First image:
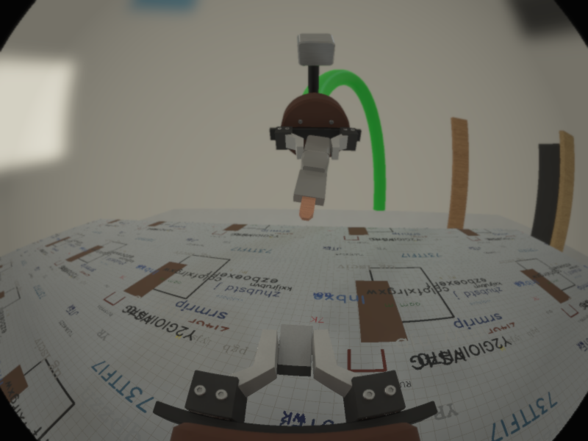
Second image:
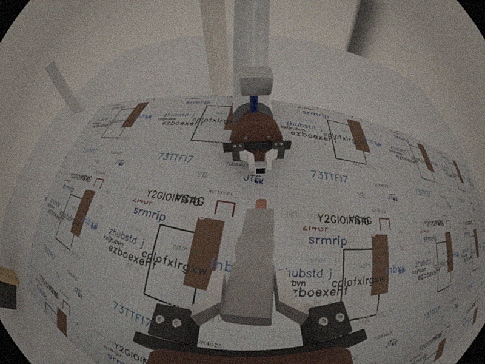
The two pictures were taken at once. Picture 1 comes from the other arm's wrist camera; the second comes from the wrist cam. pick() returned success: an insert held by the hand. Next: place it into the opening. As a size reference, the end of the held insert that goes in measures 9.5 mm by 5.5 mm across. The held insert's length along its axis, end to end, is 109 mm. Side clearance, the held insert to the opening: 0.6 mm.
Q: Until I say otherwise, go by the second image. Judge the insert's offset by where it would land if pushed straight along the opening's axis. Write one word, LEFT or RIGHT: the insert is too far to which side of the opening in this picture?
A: LEFT
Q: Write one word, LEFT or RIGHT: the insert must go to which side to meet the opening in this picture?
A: RIGHT
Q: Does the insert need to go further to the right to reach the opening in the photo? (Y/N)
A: Y
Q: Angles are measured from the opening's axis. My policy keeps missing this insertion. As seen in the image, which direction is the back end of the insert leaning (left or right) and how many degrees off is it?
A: Left, 6 degrees
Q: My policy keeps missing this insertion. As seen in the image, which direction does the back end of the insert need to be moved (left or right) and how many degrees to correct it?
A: Right, 6 degrees
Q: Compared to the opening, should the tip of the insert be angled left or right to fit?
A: Left.
